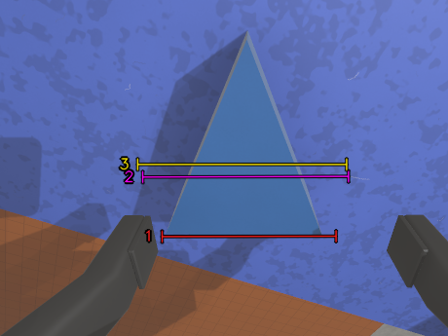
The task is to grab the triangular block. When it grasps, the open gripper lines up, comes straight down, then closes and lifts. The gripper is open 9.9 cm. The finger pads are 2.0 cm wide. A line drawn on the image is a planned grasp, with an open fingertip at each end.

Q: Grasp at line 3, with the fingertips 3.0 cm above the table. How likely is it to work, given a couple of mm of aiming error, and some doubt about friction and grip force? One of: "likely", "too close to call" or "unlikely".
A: likely
